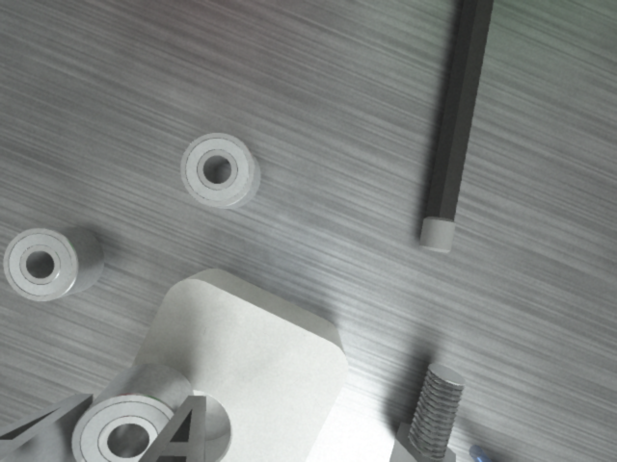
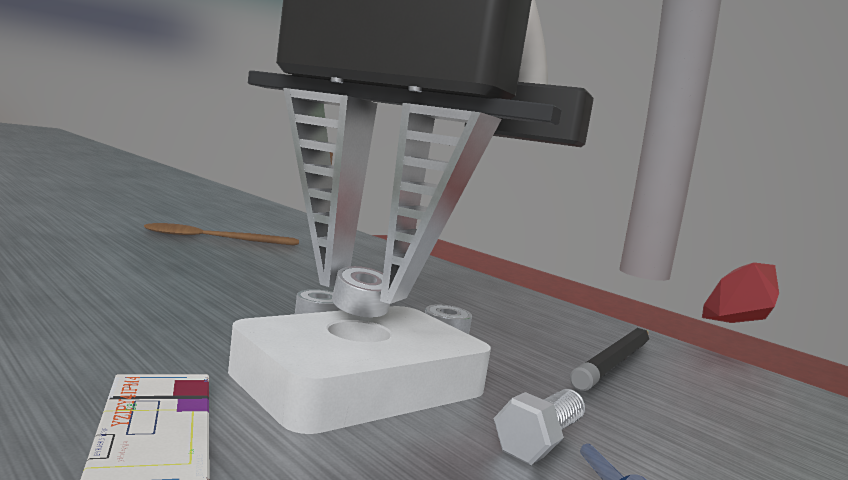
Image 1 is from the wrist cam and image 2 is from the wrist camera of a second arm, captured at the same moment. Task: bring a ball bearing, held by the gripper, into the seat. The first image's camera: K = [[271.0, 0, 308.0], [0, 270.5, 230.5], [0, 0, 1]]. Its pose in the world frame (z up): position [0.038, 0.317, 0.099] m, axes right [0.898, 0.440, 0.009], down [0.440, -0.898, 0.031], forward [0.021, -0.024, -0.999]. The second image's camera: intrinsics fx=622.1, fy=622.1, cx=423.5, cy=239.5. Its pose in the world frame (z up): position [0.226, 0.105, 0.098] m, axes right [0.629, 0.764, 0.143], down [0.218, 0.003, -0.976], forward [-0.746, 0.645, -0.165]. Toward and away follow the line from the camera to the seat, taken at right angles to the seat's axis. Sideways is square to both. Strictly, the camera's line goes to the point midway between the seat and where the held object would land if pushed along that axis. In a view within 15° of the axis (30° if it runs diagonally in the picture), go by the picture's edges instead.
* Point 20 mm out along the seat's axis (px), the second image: (366, 281)
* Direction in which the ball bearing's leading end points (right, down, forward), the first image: [-0.16, -0.13, 0.98]
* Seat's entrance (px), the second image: (359, 330)
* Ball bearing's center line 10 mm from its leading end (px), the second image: (365, 281)
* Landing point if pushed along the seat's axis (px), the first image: (161, 389)
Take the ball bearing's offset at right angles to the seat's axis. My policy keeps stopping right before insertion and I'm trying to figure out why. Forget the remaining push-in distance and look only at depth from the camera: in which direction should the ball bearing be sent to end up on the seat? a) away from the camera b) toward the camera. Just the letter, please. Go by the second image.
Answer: b
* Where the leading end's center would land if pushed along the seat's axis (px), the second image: (358, 318)
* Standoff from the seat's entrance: 6.6 mm
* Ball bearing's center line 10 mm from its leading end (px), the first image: (131, 435)
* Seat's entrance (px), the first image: (189, 431)
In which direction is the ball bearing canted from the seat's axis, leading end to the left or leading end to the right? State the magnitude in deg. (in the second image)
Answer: Left, 5 degrees
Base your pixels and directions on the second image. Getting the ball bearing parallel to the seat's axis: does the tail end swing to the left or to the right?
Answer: Left
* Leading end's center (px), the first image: (148, 403)
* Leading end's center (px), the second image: (360, 303)
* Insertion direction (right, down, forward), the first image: [-0.01, -0.03, 1.00]
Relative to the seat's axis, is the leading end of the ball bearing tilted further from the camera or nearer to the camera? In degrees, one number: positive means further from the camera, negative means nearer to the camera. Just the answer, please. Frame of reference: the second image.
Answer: 9
